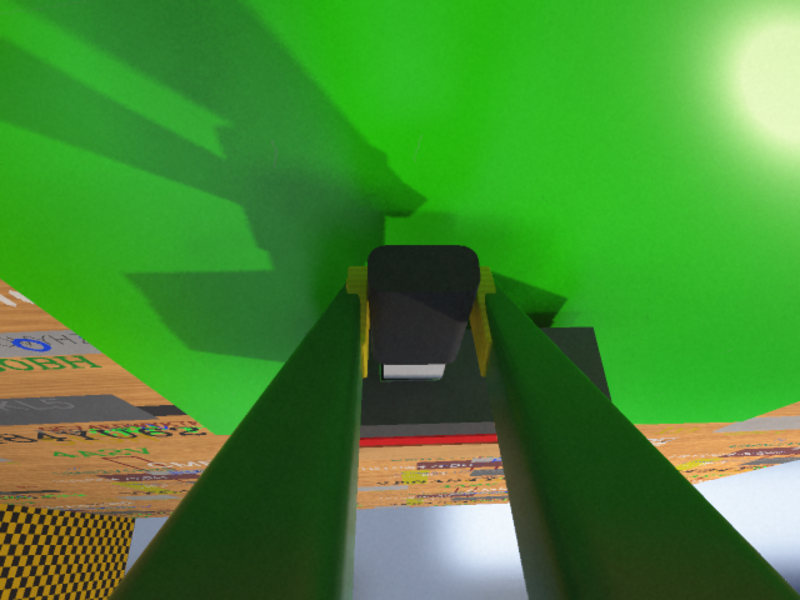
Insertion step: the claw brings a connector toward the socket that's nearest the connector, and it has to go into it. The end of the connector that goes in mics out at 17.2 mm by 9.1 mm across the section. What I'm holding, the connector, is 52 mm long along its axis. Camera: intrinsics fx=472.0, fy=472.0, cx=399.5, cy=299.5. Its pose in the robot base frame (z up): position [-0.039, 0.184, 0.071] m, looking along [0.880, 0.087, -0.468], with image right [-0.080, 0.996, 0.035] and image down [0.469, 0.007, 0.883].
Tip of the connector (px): (412,364)
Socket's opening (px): (409,364)
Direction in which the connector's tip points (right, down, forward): [-0.02, 0.50, 0.87]
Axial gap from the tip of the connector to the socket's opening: 5.6 mm
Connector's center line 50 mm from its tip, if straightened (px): (423,280)
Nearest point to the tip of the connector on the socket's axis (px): (409,358)
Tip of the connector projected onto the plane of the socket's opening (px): (411,370)
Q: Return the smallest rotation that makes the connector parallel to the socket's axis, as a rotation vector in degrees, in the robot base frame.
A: [0, 2, 0]
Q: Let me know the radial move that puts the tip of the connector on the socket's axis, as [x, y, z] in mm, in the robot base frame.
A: [0.0, -0.7, -1.8]
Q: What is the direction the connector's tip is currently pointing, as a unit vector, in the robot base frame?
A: [1.00, 0.06, 0.03]
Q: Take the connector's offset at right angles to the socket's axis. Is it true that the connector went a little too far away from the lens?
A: No
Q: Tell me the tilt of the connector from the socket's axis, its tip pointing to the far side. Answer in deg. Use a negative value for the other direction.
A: -2
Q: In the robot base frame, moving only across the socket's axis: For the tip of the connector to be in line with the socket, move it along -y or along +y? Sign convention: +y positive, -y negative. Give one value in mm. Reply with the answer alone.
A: -0.7
